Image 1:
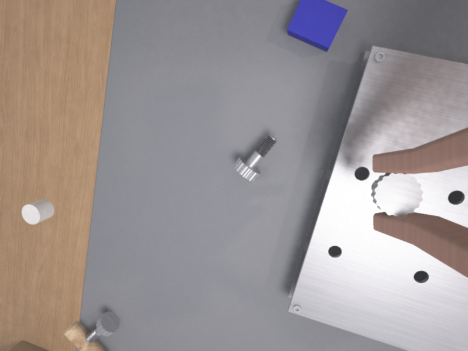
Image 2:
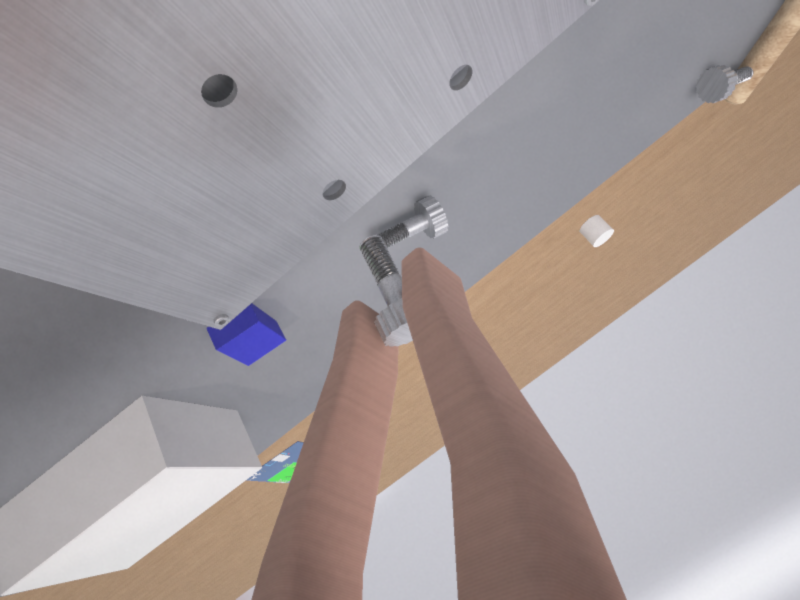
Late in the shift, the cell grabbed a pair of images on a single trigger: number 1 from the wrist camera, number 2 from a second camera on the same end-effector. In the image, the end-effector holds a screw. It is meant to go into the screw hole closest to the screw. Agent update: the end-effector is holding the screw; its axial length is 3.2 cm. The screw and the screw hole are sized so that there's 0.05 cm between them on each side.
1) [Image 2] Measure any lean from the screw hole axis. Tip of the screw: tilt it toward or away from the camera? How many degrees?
Away, 4°
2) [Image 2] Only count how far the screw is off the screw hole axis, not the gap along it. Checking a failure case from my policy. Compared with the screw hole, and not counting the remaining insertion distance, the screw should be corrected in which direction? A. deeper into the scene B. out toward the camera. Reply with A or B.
A
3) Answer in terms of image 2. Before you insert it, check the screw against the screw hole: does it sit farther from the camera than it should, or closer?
Closer
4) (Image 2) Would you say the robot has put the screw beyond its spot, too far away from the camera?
No
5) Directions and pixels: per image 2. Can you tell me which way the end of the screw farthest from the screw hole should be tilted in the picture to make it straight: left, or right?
Right
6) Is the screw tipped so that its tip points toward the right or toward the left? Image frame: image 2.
Its tip points toward the right.
